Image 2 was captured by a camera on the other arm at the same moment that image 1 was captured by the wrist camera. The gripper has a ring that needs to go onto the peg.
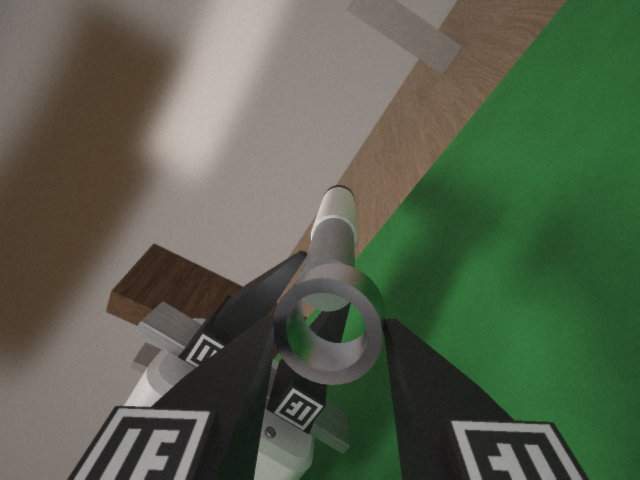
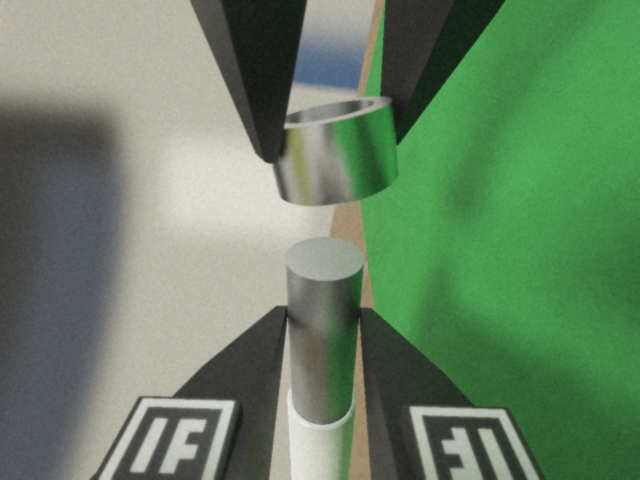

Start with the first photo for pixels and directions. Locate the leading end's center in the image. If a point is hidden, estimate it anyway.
(336, 309)
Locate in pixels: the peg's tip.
(326, 285)
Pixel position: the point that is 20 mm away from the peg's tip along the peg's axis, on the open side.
(323, 312)
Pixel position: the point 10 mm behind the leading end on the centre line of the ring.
(330, 322)
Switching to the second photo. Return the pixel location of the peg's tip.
(324, 256)
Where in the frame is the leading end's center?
(337, 181)
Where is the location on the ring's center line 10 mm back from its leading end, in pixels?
(330, 143)
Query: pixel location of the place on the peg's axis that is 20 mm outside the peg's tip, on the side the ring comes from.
(326, 189)
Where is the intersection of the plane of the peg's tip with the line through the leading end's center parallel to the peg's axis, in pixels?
(334, 250)
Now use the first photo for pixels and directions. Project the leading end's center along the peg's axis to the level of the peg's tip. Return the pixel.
(338, 282)
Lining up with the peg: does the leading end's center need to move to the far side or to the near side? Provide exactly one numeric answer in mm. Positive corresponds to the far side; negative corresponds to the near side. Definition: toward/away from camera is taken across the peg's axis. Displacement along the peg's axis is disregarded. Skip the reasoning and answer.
2
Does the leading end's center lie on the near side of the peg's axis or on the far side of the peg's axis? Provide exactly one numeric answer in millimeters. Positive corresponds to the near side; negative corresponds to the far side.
2
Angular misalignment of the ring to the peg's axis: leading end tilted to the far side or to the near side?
Far side
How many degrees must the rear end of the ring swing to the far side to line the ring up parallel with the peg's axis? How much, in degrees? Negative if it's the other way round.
7
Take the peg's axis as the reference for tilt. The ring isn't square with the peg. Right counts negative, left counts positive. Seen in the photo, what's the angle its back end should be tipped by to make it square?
-9°
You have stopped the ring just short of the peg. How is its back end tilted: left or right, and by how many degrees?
Left, 9°
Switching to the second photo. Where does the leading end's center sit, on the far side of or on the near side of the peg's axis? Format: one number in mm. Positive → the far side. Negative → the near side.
4
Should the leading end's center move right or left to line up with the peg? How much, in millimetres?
3 mm left
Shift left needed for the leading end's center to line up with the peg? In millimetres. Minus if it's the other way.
3
